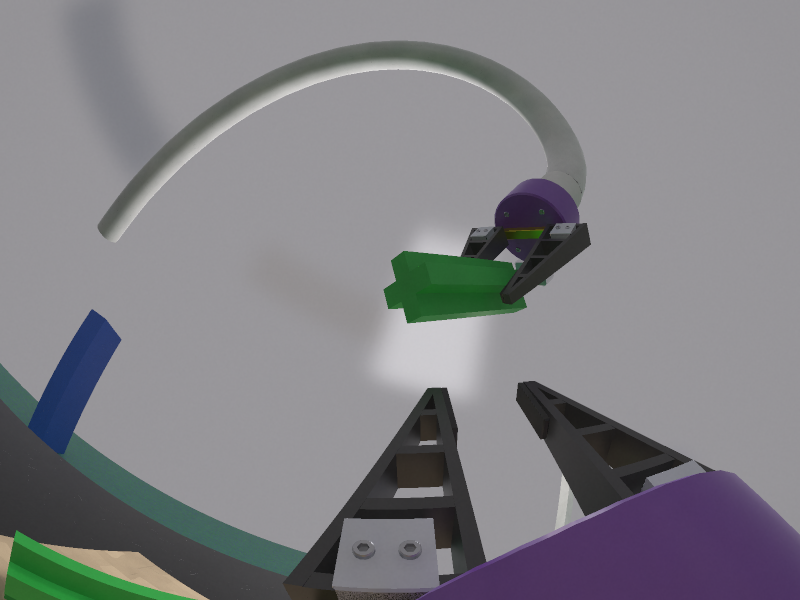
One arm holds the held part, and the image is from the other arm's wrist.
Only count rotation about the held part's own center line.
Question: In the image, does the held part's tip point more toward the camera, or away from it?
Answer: Toward

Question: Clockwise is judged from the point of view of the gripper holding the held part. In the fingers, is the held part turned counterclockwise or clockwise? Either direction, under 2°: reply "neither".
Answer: Clockwise

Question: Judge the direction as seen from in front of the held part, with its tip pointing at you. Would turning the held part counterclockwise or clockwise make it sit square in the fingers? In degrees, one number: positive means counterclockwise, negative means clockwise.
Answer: -25.6

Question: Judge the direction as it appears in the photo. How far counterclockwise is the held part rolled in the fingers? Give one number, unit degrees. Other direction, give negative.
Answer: 25.6
